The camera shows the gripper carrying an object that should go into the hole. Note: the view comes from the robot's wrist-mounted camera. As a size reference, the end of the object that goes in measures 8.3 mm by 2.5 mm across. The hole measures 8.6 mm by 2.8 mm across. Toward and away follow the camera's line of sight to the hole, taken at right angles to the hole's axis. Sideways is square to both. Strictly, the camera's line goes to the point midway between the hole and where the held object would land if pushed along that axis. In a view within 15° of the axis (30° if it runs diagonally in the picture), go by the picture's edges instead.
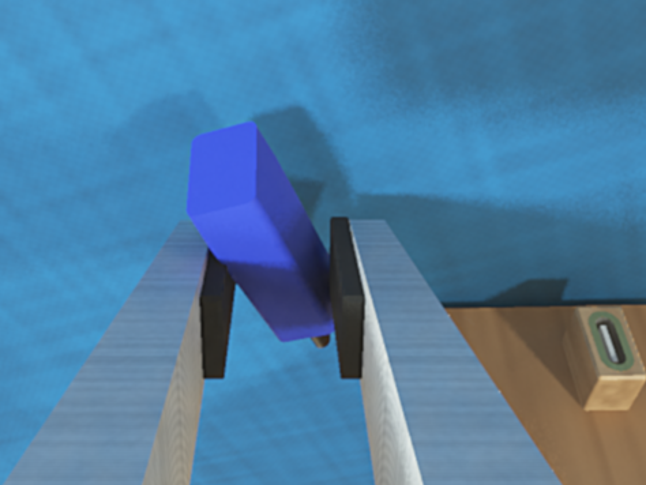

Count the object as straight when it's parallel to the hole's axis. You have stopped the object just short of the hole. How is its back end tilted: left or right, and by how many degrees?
Left, 15°
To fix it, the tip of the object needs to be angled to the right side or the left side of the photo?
It needs to be angled to the left side.
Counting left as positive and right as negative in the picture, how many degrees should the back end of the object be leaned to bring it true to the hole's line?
-15°
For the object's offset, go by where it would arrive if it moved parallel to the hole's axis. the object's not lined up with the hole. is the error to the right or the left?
to the left
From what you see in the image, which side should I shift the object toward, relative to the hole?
The right
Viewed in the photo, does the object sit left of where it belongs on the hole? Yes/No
Yes
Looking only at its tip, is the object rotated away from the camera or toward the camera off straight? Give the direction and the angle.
Away from the camera, 12°
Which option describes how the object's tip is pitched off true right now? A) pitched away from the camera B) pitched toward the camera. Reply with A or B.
A
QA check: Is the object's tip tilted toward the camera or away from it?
The tip is tilted 12° away from the camera.
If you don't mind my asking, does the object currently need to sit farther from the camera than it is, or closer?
farther
